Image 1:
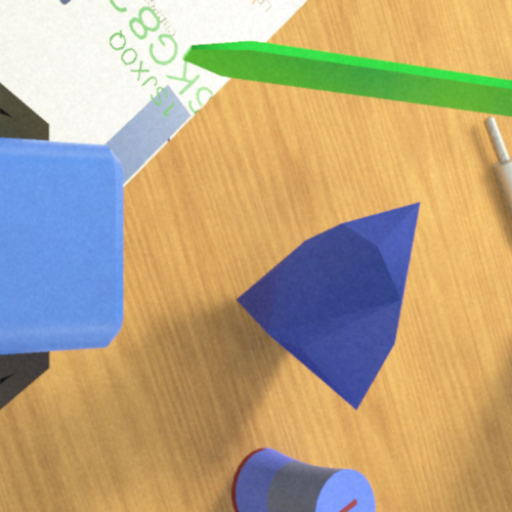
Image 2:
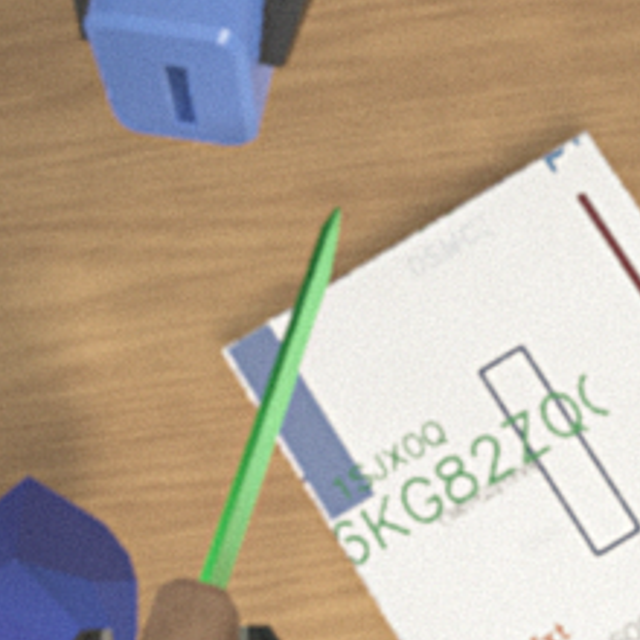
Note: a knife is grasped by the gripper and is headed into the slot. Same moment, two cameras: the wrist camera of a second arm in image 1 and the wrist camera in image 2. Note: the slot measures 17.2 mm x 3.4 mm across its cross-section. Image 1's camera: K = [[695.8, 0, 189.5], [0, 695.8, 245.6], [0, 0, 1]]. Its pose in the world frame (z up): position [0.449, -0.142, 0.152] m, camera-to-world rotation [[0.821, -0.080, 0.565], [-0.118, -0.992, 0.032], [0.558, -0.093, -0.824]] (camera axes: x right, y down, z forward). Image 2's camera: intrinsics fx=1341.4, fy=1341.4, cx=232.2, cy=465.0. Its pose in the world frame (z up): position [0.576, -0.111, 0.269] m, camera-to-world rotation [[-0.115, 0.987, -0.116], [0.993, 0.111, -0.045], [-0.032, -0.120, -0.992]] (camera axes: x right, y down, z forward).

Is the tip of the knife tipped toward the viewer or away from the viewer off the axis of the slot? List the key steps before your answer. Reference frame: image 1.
Tip at (186, 52)
50 mm back along its center line: (467, 93)
If it were straight, that would be at (431, 84)
The difference has a component of 41.5 px toward the viewer
At about 4.18 px/mm, that's 41.5 / 4.18 = 9.9 mm
Its rear end leans asin(9.9 / 50) = 11° that way, so its tip points away from the viewer
Final answer: away
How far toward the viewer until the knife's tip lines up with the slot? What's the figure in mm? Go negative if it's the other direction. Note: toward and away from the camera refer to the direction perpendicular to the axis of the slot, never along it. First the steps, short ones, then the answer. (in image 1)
Image 1: tip at (186, 52), slot at (84, 239)
Image 2: tip at (337, 217), slot at (180, 97)
Let g be the gap along the axis, d the offset away from image 1's camera, and s the offset downward in image 1
s ≈ -28.8 mm
In image 1 it looks 15.7 mm out along the axis: 0.96 g - 0.28 d - 0.04 s = 15.7
In image 2 it looks 11.0 mm out along the axis: 0.87 g + 0.46 d + 0.2 s = 11.0
Solving: g = 16.6 mm, d = 5.0 mm
Final answer: 5.0
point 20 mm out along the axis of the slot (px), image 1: (207, 240)
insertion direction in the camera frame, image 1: [-0.91, 0.00, -0.42]
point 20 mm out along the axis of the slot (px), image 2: (152, 207)
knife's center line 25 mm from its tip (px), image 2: (293, 347)
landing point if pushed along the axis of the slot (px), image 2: (357, 125)
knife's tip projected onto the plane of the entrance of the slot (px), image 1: (82, 39)
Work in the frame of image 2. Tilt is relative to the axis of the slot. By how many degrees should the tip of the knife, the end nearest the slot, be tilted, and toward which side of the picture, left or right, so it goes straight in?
6° to the left
